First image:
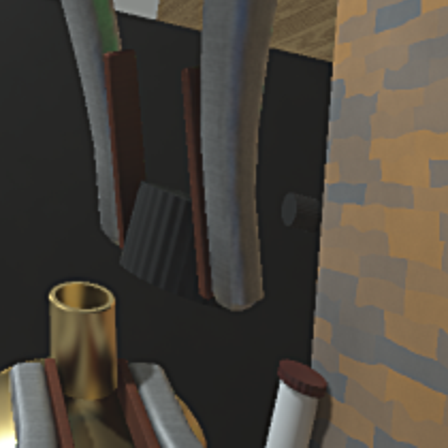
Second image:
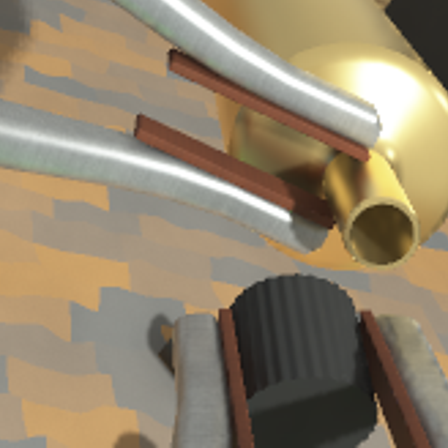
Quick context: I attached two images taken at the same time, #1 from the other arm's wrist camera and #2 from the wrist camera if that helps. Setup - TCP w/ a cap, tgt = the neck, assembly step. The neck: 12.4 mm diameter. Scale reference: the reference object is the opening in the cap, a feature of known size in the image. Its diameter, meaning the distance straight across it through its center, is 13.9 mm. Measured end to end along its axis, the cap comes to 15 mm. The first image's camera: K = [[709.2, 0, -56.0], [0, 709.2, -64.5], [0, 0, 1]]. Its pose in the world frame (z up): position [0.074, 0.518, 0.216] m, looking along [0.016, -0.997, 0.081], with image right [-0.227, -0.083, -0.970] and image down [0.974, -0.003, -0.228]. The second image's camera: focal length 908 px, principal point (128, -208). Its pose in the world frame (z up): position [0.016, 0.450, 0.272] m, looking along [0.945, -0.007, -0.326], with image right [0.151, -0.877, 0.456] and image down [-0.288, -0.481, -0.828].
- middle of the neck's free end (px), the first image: (82, 296)
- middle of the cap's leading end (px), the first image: (173, 283)
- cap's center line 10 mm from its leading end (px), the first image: (187, 226)
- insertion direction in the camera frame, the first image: [0.01, 1.00, -0.03]
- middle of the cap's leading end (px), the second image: (291, 316)
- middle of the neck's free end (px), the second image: (382, 234)
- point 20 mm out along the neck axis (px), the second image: (421, 320)
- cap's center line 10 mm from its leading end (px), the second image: (302, 383)
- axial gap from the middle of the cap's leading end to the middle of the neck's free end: 7.0 mm
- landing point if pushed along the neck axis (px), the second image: (284, 286)
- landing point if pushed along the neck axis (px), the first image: (174, 323)
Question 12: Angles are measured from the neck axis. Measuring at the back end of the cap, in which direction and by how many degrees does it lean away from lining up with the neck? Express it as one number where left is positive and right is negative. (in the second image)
+6°
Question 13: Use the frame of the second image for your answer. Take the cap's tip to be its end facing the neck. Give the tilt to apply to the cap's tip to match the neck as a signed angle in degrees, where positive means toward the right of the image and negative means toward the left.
-6°
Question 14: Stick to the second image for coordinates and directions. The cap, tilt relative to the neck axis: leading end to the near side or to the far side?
near side
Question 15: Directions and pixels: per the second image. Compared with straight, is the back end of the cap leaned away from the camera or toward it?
Away from the camera
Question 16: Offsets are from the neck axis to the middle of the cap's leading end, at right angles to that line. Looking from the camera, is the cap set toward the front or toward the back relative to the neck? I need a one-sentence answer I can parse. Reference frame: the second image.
It is set toward the back.
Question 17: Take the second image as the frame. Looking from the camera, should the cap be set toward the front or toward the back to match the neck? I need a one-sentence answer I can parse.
It should be set toward the front.
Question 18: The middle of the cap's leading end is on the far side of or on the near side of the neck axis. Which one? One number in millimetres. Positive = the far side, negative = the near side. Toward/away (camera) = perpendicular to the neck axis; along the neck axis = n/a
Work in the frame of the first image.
-6.6
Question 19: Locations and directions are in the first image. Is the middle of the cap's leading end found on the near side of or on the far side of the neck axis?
near side
